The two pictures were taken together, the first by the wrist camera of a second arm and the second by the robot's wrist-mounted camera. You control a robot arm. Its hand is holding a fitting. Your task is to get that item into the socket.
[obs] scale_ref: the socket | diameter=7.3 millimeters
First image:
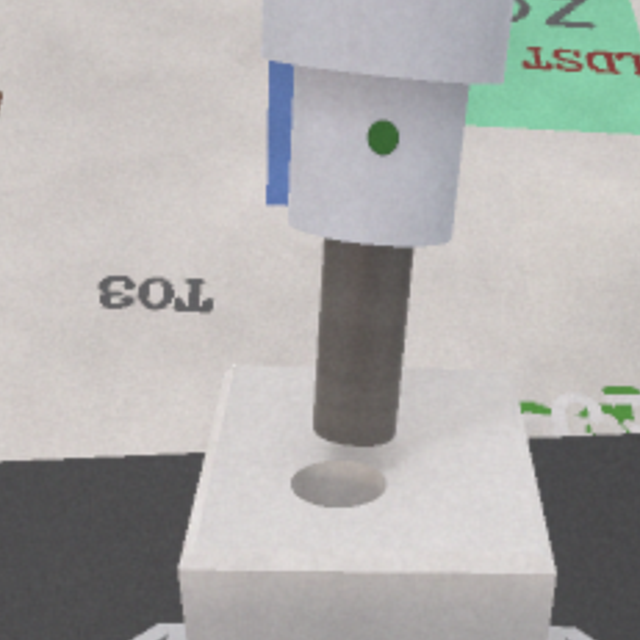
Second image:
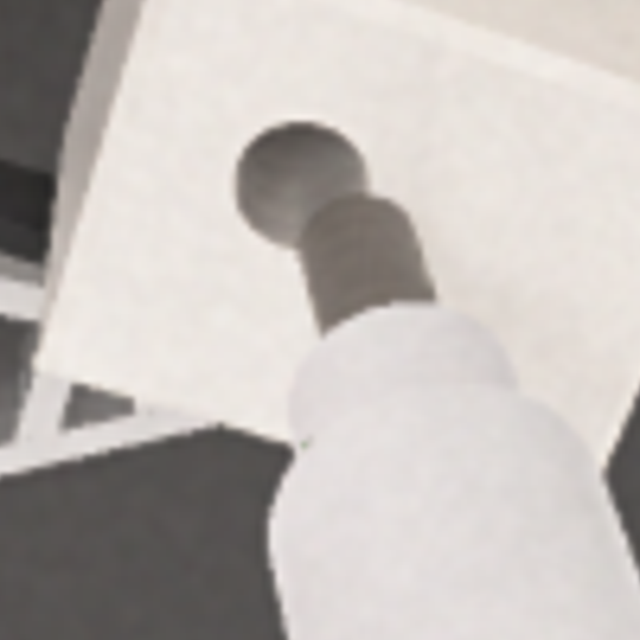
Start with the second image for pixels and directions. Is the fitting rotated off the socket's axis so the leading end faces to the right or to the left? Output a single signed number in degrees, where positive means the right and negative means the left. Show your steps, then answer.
Leading end at (357, 244)
30 mm back along its center line: (460, 601)
If it were straight, that would be at (383, 537)
The difference has a component of 74.3 px to the right
At about 22.64 px/mm, that's 74.3 / 22.64 = 3.3 mm
Its tail end leans asin(3.3 / 30) = 6° that way, so its leading end points to the left
Answer: -6
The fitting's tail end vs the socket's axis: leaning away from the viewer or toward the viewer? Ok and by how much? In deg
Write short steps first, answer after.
If it were straight, the fitting would be seen about 25° from end-on
It's seen about 33° from end-on
Its tail end leans 33 - 25 = 8° away from the viewer, so its leading end points toward the viewer
Answer: 8 degrees away
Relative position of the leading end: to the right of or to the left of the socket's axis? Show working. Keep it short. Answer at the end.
Leading end at (357, 244), socket at (302, 186)
Gap along the axis ≈ 2.5 mm
Pushed straight in, it lands at (355, 224)
Its miss has a component of 50.4 px to the right
Scale that way ≈ 18.9 px/mm
Offset = 50.4 / 18.9 = 2.7 mm
Answer: right
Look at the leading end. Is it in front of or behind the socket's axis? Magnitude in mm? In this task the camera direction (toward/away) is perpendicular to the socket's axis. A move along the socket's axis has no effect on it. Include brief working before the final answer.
The second image: leading end at (357, 244), socket at (302, 186)
The first image: leading end at (354, 433), socket at (338, 483)
Let g be the gap along the axis, d the offset away from the second image's camera, and s the offset to the right in the second image
s ≈ 2.7 mm
In the second image it looks 3.0 mm out along the axis: 0.4 g + 0.92 d - 0.02 s = 3.0
In the first image it looks 3.8 mm out along the axis: 0.87 g + 0.17 d + 0.46 s = 3.8
Solving: g = 2.5 mm, d = 2.2 mm
Answer: 2.2 mm behind
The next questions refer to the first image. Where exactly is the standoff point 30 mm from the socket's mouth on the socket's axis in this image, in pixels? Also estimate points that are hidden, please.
(333, 28)
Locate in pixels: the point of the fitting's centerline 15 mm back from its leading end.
(370, 223)
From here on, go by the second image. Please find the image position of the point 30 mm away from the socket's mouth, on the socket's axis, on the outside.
(316, 467)
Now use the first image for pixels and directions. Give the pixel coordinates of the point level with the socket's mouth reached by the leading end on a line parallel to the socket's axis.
(354, 462)
